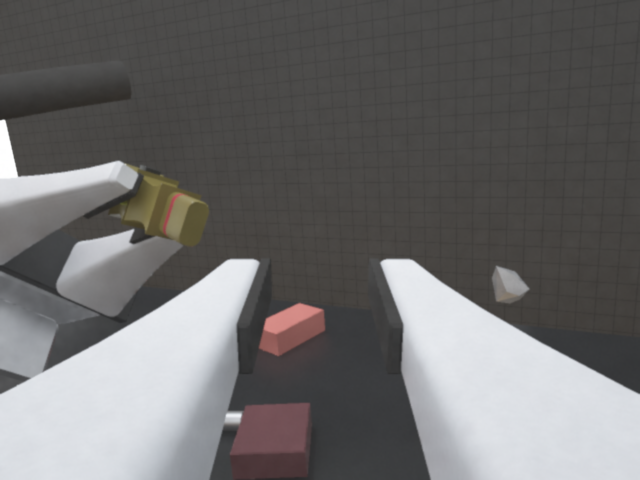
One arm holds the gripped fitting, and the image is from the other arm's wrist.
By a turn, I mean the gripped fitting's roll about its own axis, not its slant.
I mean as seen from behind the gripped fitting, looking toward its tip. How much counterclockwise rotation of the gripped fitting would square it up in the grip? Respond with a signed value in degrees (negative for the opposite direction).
17
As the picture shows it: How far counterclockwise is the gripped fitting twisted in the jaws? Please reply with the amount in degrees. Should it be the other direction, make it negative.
17
